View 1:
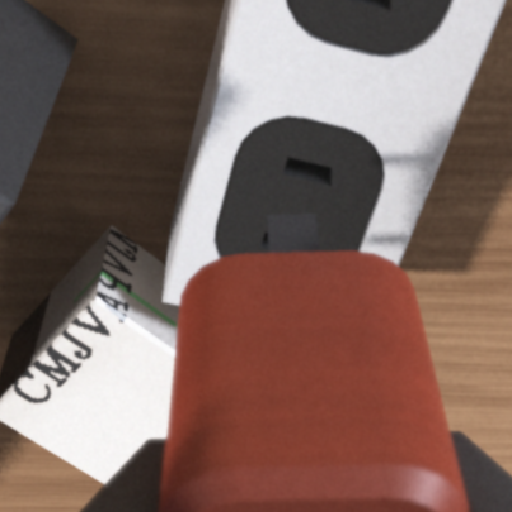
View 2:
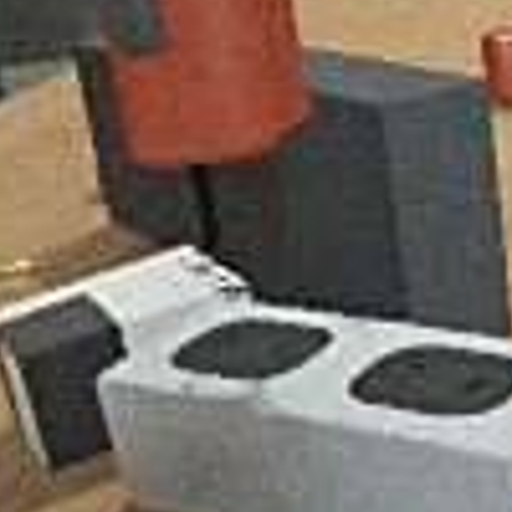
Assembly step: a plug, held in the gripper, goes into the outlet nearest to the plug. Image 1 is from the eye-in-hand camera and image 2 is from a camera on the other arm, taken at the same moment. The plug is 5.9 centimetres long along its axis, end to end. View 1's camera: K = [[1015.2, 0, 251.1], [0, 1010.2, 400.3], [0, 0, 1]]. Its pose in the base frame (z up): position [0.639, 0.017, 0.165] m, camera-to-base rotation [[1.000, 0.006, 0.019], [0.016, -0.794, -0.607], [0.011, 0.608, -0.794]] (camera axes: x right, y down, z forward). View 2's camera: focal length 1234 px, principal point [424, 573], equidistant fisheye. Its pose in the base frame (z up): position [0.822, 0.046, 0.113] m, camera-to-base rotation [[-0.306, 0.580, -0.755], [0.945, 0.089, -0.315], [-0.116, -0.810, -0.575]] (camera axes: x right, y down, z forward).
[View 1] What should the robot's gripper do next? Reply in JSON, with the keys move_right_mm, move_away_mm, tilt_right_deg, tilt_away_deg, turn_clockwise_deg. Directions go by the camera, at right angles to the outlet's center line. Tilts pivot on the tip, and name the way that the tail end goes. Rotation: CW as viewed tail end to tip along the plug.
{"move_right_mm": 1.6, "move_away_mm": 1.7, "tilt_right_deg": 1, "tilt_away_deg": 0, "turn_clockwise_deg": 16}
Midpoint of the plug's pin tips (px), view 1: [291, 259]
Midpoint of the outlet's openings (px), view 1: [297, 209]
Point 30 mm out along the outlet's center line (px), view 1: [309, 316]
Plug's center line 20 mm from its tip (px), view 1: [297, 343]
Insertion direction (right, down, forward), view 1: [-0.01, -0.61, 0.79]
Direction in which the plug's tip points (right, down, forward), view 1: [0.00, -0.61, 0.79]
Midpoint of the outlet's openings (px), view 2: [250, 347]
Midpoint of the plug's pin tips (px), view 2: [243, 248]
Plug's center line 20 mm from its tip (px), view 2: [222, 136]
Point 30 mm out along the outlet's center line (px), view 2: [218, 186]
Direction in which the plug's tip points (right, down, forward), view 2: [0.12, 0.82, 0.57]
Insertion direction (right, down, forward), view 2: [0.12, 0.81, 0.58]
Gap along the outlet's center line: 18.1 mm
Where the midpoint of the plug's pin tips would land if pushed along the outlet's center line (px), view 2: [262, 342]
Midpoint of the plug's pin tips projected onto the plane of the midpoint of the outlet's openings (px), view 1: [286, 200]
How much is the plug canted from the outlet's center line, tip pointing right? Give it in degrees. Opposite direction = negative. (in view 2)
0
